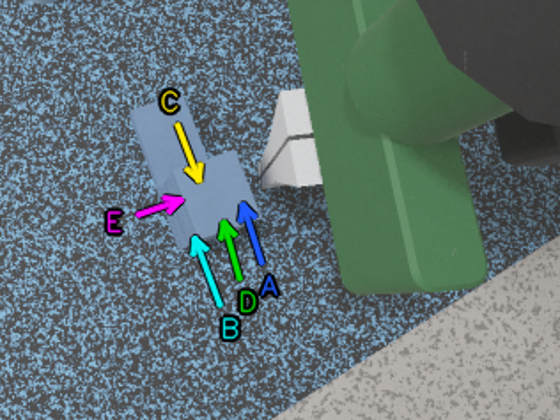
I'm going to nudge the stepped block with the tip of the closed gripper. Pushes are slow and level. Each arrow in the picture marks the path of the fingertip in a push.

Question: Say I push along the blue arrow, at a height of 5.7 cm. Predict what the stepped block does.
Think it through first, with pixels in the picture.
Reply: The push goes from [261, 263] to [243, 205].
In the picture, it goes mostly up.
The center of mass is at [197, 191]. Projected to the push's height, it's at [208, 181].
The push's line passes right of the center of mass.
Pushing up, right of the center of mass, turns it counterclockwise.
Answer: It slides, and turns counterclockwise by about 10° (seen from above).
